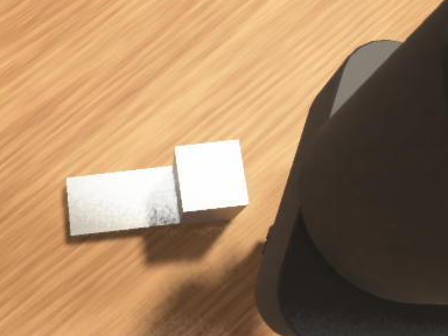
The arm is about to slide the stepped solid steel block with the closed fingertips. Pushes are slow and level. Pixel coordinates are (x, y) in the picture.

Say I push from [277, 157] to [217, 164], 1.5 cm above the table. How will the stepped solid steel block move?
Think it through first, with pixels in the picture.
In the picture, it goes mostly left.
The center of mass is at [182, 190].
The push's line passes above the center of mass.
Pushing left, above the center of mass, turns it counterclockwise.
Answer: It slides, and turns counterclockwise by about 5° (seen from above).
